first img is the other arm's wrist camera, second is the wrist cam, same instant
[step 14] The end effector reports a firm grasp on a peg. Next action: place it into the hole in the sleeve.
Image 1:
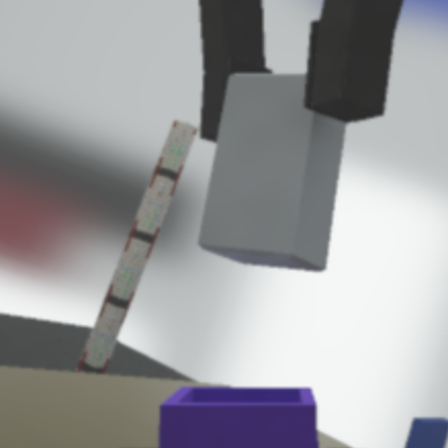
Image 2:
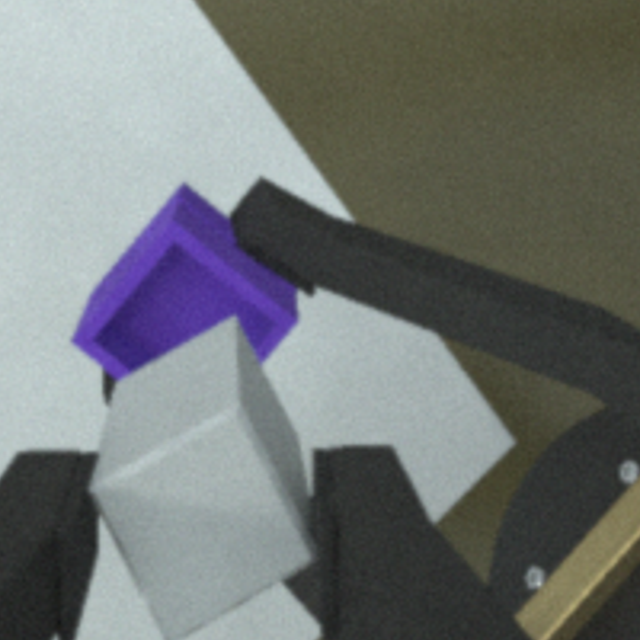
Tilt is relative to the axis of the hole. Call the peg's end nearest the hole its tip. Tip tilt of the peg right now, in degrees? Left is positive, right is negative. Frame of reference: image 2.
+2°

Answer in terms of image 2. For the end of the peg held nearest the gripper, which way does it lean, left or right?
right

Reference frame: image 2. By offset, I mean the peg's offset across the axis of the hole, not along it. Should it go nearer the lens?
No

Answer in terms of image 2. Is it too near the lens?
Yes

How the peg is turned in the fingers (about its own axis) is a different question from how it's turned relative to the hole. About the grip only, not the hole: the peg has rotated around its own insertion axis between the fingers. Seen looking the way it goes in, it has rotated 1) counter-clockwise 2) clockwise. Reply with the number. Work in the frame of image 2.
1

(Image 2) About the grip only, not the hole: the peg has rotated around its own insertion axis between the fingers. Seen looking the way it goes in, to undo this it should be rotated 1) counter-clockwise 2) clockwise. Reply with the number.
2

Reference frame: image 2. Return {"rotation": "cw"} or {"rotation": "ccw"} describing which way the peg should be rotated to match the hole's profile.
{"rotation": "ccw"}

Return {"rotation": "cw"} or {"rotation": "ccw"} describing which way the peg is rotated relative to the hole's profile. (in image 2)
{"rotation": "cw"}

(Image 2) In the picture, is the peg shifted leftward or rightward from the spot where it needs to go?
It's shifted rightward.

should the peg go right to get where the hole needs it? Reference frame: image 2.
no

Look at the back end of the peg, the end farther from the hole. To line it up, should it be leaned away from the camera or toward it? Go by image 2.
Away
